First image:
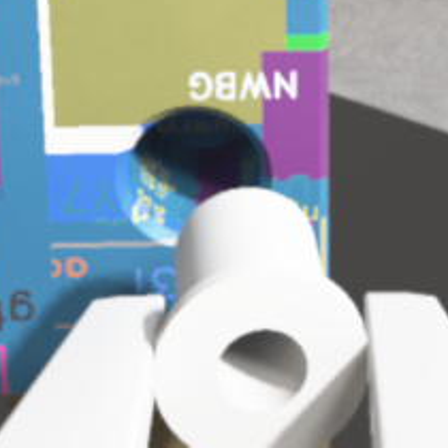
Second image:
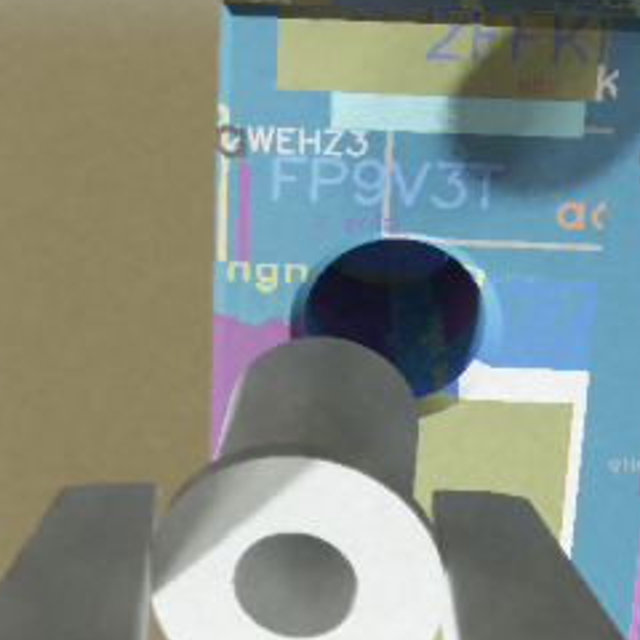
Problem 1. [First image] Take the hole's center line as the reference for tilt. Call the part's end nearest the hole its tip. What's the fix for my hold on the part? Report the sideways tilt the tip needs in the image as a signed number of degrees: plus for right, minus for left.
5°
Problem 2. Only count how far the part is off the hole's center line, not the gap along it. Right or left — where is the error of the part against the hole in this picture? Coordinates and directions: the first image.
Right
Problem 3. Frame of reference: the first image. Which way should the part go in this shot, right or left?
It should go left.
